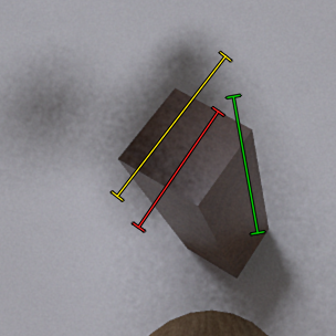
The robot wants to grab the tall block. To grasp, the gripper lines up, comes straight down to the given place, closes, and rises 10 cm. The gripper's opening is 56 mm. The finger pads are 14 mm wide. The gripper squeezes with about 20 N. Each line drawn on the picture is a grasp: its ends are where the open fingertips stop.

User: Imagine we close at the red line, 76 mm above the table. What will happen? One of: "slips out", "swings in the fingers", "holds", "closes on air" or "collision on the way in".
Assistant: holds
